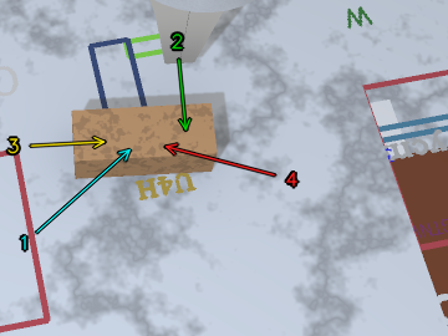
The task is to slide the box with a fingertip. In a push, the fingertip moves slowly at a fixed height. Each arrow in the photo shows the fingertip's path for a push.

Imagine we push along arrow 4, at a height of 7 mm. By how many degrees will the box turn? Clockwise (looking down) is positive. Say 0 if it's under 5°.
0

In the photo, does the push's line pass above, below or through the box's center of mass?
Through it

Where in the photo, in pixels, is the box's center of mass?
(142, 141)

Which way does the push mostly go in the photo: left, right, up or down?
left
